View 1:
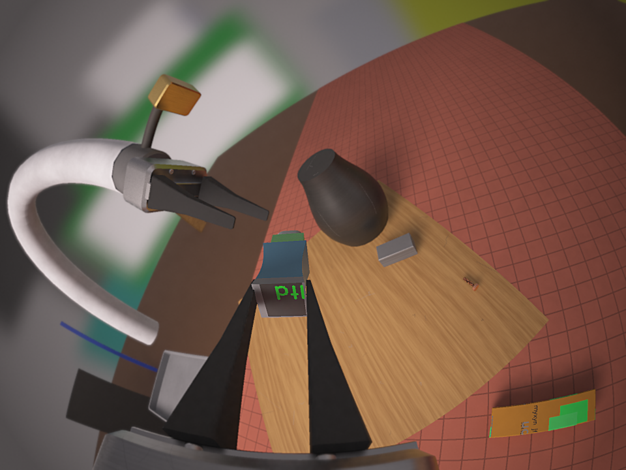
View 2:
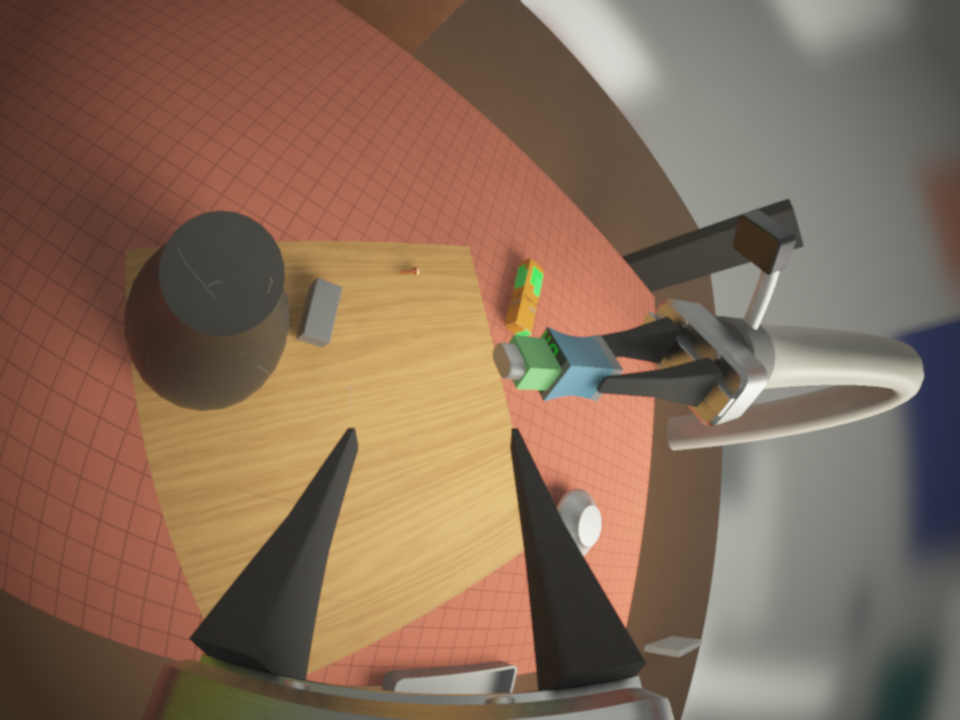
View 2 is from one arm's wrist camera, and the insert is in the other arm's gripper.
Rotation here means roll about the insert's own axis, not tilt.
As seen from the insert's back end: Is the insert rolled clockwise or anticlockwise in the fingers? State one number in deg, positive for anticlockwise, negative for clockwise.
5
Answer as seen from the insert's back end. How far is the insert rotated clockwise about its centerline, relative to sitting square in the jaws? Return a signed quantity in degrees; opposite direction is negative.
-5
